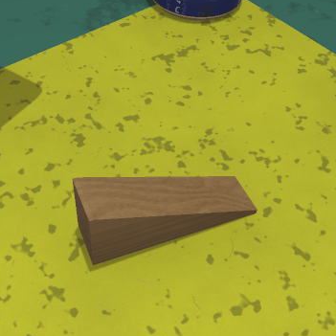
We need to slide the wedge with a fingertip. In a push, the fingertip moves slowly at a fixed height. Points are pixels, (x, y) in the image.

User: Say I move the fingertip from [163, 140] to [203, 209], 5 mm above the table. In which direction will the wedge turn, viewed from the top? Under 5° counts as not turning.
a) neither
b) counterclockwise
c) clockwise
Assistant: c
